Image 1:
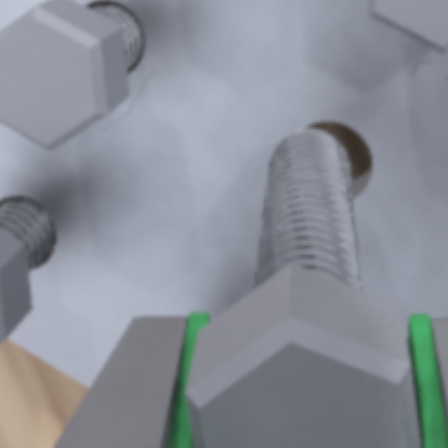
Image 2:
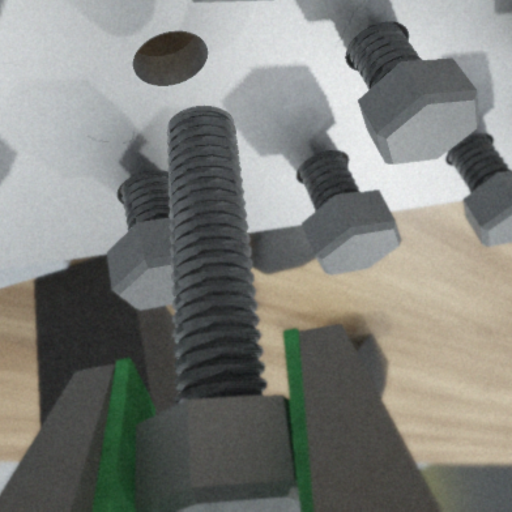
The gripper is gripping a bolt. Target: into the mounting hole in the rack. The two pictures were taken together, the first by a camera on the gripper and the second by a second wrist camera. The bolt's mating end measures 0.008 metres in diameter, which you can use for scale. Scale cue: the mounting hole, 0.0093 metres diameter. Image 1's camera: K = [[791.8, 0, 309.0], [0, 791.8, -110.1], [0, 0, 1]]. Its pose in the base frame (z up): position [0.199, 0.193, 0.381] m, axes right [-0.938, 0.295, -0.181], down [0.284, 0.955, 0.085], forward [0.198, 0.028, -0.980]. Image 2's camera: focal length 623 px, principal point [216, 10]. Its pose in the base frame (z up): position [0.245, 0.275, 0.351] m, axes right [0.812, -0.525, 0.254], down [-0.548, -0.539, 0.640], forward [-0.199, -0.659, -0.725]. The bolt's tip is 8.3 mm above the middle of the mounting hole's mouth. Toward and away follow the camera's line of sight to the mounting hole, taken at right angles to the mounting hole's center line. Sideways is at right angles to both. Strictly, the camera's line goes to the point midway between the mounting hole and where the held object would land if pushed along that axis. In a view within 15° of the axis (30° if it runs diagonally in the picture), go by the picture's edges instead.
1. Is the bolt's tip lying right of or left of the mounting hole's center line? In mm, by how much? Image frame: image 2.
right, 1 mm

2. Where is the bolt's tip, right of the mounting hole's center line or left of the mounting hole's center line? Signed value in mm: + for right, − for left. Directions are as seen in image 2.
+1

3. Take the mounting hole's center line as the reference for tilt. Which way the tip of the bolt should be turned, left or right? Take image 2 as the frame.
It should be turned to the left.

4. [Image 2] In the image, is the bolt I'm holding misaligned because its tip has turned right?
Yes

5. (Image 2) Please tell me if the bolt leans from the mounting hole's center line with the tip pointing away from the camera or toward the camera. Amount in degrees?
toward, 1°

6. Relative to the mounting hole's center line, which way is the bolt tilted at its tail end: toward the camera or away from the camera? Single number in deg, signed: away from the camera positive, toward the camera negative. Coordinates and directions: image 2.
+1

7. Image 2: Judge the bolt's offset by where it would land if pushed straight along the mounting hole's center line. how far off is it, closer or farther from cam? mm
farther, 3 mm
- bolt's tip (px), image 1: [309, 165]
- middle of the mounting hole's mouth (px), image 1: [330, 162]
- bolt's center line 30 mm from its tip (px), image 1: [306, 382]
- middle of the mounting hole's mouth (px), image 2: [170, 59]
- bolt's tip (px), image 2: [201, 125]
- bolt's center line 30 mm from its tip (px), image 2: [225, 432]
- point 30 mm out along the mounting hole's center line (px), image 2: [241, 303]
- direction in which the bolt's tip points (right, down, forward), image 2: [-0.08, -0.69, 0.72]
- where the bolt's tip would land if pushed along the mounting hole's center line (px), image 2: [185, 73]
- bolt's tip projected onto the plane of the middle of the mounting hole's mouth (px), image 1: [323, 132]
